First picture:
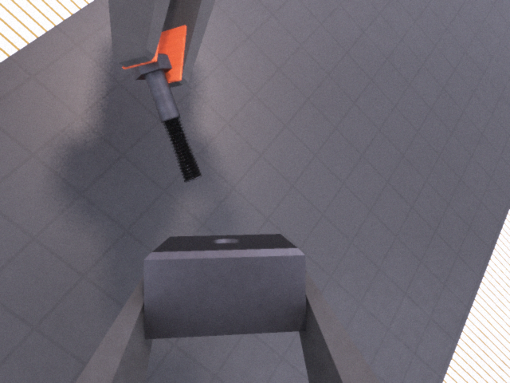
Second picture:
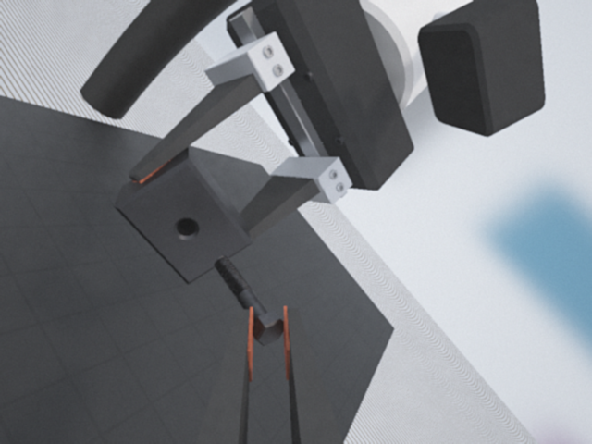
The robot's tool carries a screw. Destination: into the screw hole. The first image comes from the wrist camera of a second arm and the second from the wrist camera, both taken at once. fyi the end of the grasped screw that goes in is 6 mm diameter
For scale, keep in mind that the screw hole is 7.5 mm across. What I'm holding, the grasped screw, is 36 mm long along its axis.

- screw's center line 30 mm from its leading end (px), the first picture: (156, 80)
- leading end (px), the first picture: (193, 179)
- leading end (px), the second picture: (221, 262)
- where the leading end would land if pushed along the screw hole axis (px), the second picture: (217, 236)

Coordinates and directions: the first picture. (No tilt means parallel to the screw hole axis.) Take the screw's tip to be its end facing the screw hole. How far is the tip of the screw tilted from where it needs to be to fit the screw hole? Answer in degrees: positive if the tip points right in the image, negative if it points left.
+18.8°

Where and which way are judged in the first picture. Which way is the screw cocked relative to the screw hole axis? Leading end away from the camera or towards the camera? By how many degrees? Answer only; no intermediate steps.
away, 10.7°
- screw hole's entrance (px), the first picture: (226, 241)

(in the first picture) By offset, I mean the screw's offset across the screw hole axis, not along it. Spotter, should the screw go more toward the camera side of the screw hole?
No

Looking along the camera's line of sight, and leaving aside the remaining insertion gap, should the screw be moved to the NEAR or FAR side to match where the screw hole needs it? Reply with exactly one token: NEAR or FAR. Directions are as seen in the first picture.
FAR
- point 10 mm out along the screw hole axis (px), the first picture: (226, 211)
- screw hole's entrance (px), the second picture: (186, 228)
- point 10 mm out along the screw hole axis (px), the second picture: (186, 240)
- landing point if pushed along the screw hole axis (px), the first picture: (194, 246)

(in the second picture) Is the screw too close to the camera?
No.

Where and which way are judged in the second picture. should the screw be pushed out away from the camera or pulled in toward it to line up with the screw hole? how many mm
pulled in toward the camera, 4.6 mm
